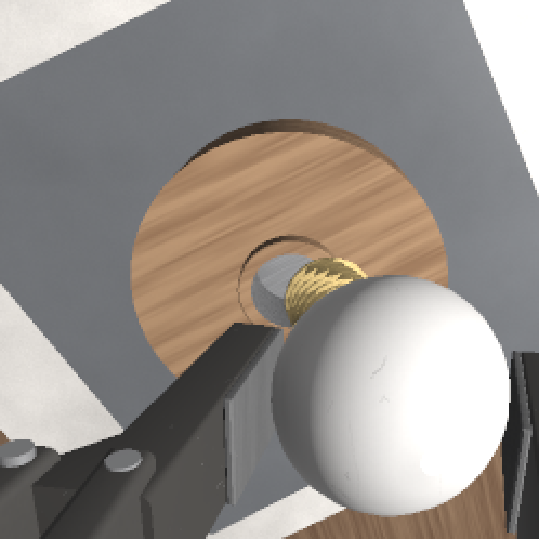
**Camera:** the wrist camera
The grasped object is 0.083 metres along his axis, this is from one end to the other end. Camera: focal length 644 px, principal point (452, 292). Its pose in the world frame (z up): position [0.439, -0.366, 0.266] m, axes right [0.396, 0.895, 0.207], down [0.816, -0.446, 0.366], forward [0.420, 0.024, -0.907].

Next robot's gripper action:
Tilt the grasped object's tail end 13 degrees left, pivoting on its leading end. Move the grasped object 10.7 mm left and 11.4 mm away from the camera. Then guide it straight in.
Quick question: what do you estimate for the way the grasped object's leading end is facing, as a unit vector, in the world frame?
[-0.11, -0.19, -0.98]
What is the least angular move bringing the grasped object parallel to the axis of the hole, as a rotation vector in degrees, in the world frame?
[11, -6, 0]
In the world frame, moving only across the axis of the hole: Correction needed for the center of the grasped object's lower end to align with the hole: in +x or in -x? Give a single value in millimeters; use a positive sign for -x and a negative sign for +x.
-5.1
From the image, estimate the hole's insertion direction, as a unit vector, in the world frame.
[0.00, 0.00, -1.00]
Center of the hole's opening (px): (292, 291)
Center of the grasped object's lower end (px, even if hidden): (326, 296)
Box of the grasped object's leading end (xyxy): [286, 259, 365, 333]
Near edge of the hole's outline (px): (291, 254)
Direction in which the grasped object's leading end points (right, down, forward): [-0.42, -0.36, 0.83]
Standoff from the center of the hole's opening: 33.4 mm
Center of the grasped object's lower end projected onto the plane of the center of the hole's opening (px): (323, 260)
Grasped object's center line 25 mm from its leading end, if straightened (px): (329, 332)
